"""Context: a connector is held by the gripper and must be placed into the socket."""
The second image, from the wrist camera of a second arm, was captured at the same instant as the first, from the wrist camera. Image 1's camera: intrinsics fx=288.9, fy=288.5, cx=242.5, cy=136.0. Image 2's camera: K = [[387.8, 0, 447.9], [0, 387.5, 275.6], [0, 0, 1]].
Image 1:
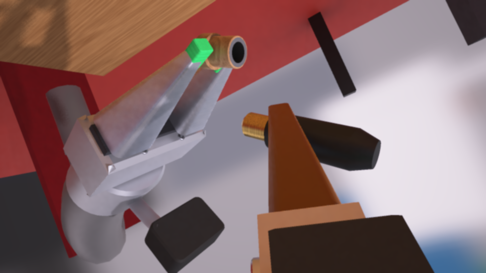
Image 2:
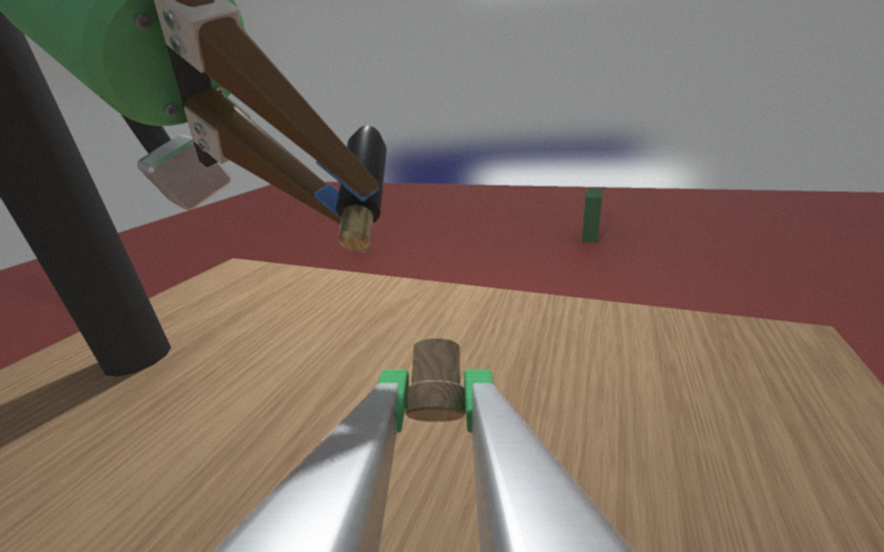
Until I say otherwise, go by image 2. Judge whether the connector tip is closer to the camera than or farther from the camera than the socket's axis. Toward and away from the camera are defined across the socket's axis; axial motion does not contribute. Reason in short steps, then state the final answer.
Image 2: tip at (353, 244), socket at (436, 346)
Image 1: tip at (246, 123), socket at (238, 52)
Let g be the gap along the axis, d the offset away from image 2's camera, and s the offset to the right in image 2
s ≈ -31.0 mm
In image 2 it looks 33.0 mm out along the axis: 0.93 g - 0.37 d - 0.04 s = 33.0
In image 1 it looks 29.6 mm across the axis (down is positive): -0.98 d - 0.22 s = 29.6
Solving: g = 24.9 mm, d = -23.2 mm
Answer: closer
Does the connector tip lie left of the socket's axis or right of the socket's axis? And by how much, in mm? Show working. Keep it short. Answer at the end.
Tip at (353, 244), socket at (436, 346)
Gap along the axis ≈ 24.8 mm
Pushed straight in, it lands at (343, 311)
Its miss has a component of 95.3 px left
Scale that way ≈ 3.08 px/mm
Offset = 95.3 / 3.08 = 30.9 mm
Answer: 30.9 mm left
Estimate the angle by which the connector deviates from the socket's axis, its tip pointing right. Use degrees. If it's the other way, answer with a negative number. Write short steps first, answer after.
Tip at (353, 244)
50 mm back along its center line: (368, 141)
If it were straight, that would be at (370, 144)
The difference has a component of 2.0 px left
At about 2.56 px/mm, that's 2.0 / 2.56 = 0.8 mm
Its tail end leans asin(0.8 / 50) = 1° that way, so its tip points right
Answer: +1
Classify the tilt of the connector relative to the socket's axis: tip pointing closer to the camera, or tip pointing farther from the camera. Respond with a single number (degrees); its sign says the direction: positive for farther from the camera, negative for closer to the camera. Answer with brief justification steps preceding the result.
Tip at (353, 244)
50 mm back along its center line: (368, 141)
If it were straight, that would be at (370, 144)
The difference has a component of 2.3 px closer to the camera
At about 2.04 px/mm, that's 2.3 / 2.04 = 1.1 mm
Its tail end leans asin(1.1 / 50) = 1° that way, so its tip points farther from the camera
Answer: +1
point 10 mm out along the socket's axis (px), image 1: (254, 53)
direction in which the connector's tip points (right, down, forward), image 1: [-0.80, -0.22, 0.57]
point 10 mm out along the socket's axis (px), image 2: (437, 321)
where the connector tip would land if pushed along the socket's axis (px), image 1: (205, 115)
